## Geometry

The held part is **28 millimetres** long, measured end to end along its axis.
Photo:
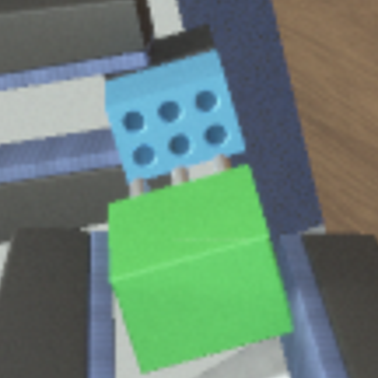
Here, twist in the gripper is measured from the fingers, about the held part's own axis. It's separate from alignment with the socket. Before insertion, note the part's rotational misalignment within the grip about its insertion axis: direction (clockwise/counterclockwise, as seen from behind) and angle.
Counterclockwise, 18°
